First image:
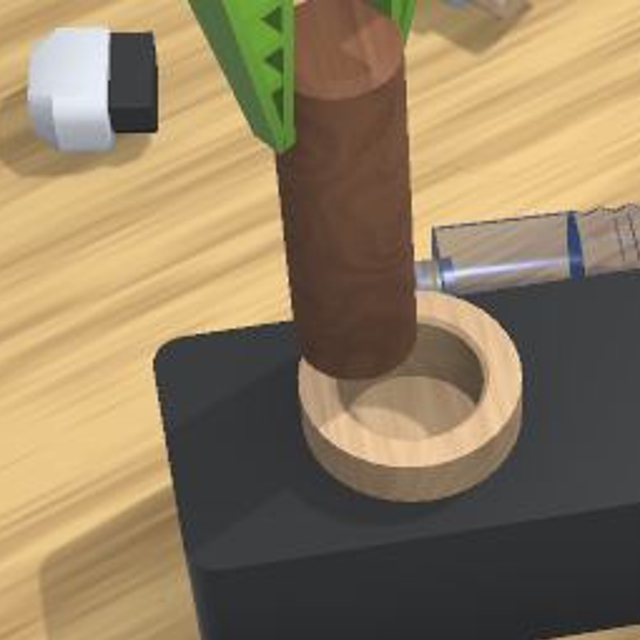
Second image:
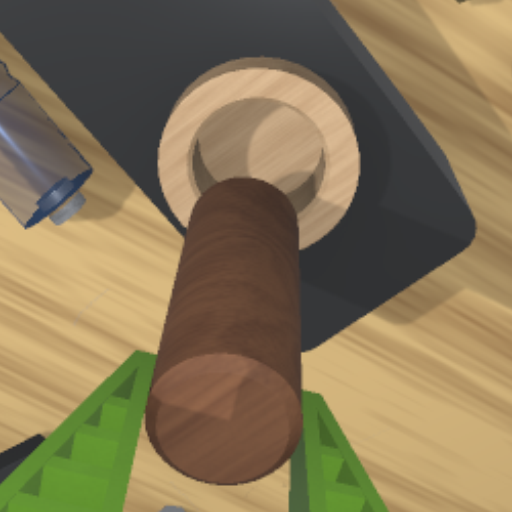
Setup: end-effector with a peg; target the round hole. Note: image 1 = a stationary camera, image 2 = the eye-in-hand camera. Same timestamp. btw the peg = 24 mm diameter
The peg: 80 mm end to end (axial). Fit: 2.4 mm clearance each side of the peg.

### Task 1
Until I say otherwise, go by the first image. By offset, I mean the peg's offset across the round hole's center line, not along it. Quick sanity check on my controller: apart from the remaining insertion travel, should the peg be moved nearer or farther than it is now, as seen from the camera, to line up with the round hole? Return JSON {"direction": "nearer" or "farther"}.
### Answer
{"direction": "nearer"}
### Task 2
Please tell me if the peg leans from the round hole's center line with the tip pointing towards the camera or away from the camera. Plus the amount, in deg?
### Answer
0 degrees
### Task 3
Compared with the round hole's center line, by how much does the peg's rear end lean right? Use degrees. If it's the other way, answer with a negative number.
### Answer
0
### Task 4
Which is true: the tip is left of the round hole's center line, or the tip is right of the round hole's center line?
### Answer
Left
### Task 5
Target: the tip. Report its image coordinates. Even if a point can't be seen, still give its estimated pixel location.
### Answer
[356, 338]
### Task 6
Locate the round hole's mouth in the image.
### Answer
[410, 376]
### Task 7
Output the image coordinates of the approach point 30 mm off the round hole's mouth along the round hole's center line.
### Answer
[404, 275]
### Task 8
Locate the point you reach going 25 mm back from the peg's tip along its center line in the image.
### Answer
[349, 253]
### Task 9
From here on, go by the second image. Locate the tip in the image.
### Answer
[244, 224]
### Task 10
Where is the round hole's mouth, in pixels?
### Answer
[258, 166]
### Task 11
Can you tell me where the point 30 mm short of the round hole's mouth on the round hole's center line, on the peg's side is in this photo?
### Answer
[254, 217]
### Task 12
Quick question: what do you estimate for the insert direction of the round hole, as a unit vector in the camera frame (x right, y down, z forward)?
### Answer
[0.01, -0.52, 0.85]
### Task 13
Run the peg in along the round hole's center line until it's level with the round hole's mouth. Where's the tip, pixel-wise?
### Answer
[244, 224]
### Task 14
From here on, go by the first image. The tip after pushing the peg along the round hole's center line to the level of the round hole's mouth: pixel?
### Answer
[356, 340]
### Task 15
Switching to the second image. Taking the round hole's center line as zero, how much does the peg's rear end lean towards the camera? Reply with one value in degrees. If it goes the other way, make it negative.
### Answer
0
